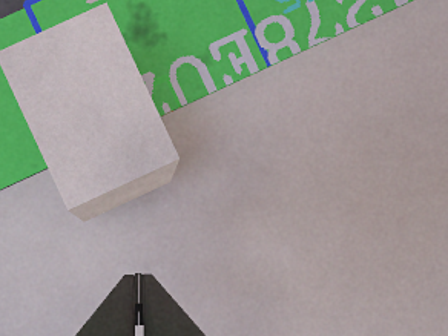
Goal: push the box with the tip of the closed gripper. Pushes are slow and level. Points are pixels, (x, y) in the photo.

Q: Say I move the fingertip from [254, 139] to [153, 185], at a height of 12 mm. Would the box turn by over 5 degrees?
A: Yes

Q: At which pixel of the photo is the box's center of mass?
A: [93, 126]

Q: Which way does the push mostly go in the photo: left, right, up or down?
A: left
